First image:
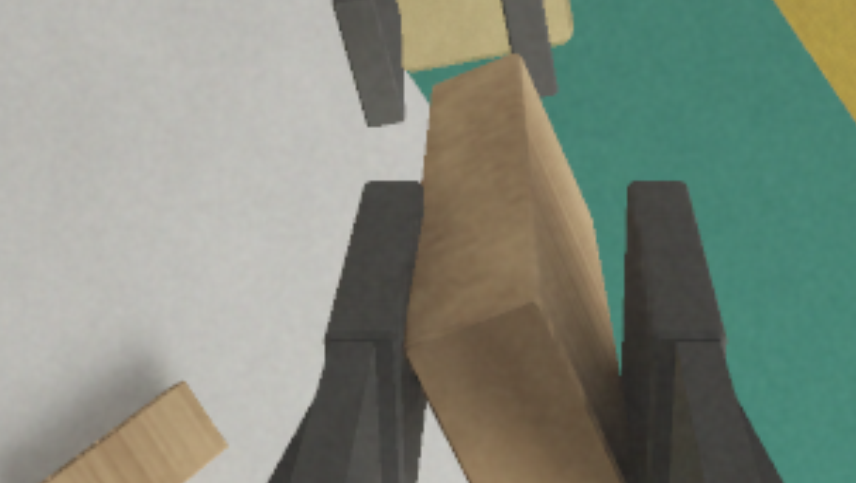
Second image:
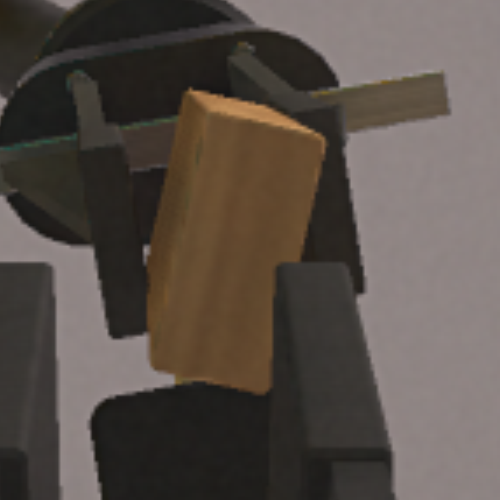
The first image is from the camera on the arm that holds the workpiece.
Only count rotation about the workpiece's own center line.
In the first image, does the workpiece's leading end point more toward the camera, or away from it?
away
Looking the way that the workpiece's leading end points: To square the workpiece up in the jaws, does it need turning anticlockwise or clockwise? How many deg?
22.4° clockwise
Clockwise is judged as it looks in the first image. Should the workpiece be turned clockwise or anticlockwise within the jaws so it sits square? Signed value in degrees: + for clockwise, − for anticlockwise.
22.4
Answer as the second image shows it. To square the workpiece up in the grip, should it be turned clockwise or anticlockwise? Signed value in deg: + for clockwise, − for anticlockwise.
-22.4
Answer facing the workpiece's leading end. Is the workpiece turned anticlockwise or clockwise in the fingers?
clockwise
